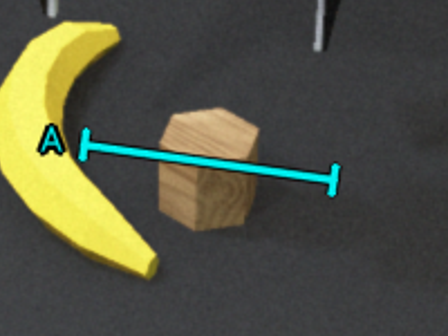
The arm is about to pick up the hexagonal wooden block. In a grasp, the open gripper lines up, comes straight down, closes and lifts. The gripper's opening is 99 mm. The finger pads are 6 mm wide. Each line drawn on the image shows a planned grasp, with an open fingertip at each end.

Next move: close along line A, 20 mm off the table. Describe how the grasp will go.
It's held firmly, and lifts cleanly.
